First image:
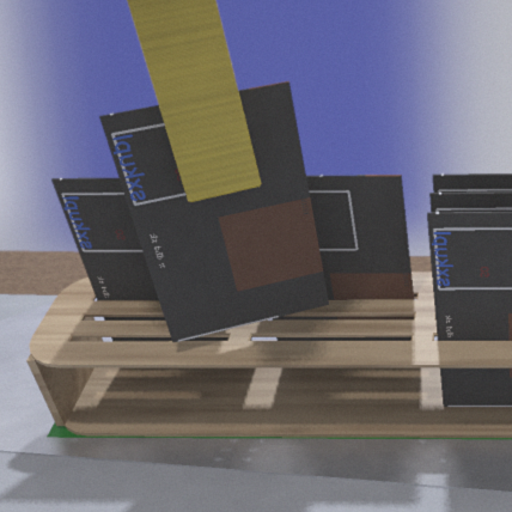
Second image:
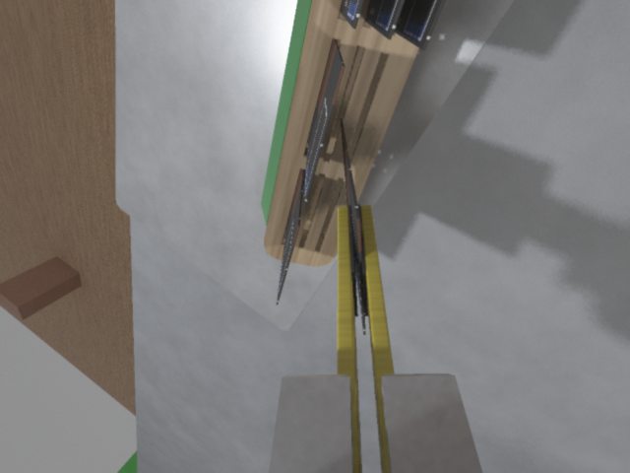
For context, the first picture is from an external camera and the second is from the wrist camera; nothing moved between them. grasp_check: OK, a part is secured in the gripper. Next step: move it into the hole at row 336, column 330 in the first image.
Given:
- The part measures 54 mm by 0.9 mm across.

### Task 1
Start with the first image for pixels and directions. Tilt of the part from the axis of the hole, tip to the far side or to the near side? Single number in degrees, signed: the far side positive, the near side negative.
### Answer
0

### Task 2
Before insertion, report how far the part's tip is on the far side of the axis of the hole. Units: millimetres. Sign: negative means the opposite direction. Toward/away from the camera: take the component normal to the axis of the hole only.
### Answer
+10.1

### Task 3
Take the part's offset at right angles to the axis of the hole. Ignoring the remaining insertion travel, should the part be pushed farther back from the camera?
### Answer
No.

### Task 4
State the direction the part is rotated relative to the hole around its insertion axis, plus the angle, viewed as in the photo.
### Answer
counterclockwise, 22°

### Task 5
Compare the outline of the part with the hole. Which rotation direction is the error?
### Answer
Counterclockwise
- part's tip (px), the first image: [252, 323]
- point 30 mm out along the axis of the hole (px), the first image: [318, 268]
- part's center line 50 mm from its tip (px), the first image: [222, 202]
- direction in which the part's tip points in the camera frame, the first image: [0.04, 0.78, 0.62]
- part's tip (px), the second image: [344, 167]
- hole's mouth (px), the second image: [363, 116]
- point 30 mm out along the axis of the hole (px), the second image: [371, 138]
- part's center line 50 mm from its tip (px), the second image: [352, 222]
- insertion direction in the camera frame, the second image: [0.01, -0.62, 0.79]
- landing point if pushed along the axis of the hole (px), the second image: [344, 163]
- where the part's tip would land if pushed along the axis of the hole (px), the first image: [255, 334]
